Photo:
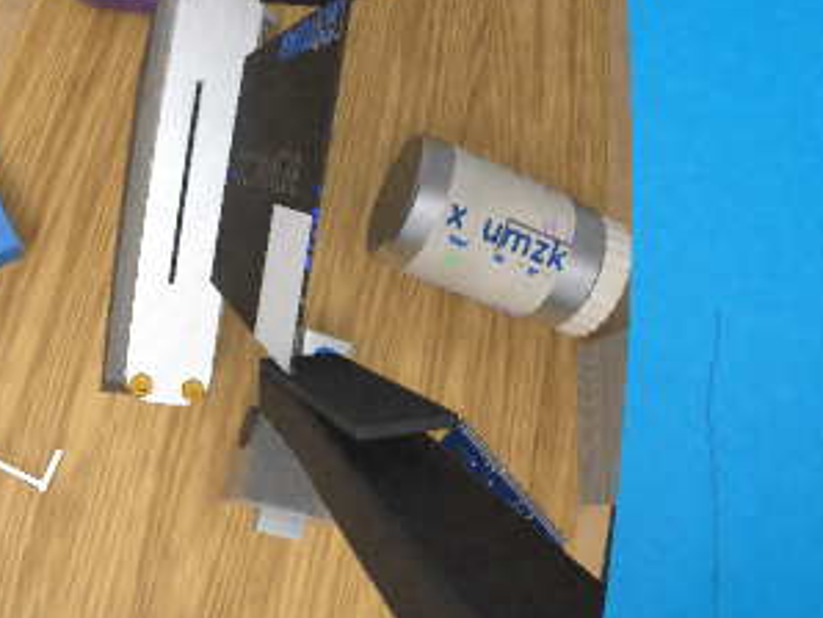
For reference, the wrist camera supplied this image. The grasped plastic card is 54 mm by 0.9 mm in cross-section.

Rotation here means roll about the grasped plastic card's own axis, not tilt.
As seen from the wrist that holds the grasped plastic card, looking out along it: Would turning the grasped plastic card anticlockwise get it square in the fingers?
Yes
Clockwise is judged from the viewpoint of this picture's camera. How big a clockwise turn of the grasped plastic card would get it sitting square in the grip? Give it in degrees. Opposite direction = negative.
-9
